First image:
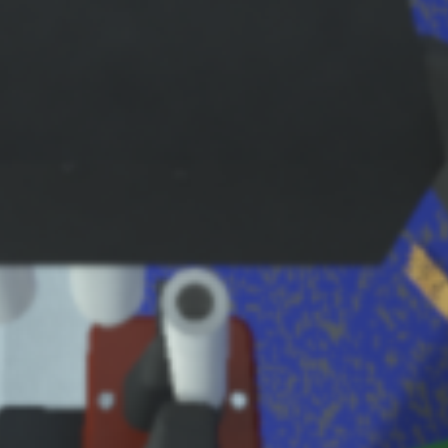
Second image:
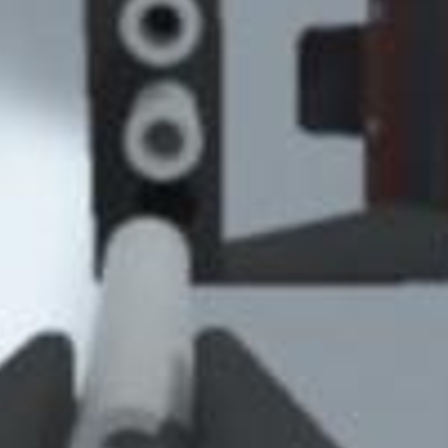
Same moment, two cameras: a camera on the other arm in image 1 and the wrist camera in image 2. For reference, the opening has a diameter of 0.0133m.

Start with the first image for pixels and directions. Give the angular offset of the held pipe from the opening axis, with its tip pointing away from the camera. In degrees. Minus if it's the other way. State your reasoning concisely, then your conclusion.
Tip at [194, 302]
50 mm back along its center line: [199, 369]
If it were straight, that would be at [182, 370]
The difference has a component of 5.2 px farther from the camera
At about 4.47 px/mm, that's 5.2 / 4.47 = 1.2 mm
Its back end leans asin(1.2 / 50) = 1° that way, so its tip points closer to the camera
So: -1
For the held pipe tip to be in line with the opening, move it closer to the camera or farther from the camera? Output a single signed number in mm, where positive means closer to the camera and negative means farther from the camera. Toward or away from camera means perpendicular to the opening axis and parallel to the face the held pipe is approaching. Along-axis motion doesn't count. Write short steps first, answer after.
Tip at [194, 302], opening at [239, 183]
Gap along the axis ≈ 59.4 mm
Pushed straight in, it lands at [218, 165]
Its miss has a component of 12.4 px farther from the camera
Scale that way ≈ 6.58 px/mm
Offset = 12.4 / 6.58 = 1.9 mm
So: 1.9
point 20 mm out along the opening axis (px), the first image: [227, 237]
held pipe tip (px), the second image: [147, 258]
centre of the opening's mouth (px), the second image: [166, 205]
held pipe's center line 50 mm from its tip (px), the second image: [136, 394]
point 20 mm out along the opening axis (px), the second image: [165, 224]
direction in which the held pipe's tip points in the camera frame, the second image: [0.04, -0.32, 0.95]
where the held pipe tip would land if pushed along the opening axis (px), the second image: [153, 192]
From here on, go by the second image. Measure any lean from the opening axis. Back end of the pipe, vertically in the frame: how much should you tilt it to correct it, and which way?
4°, up
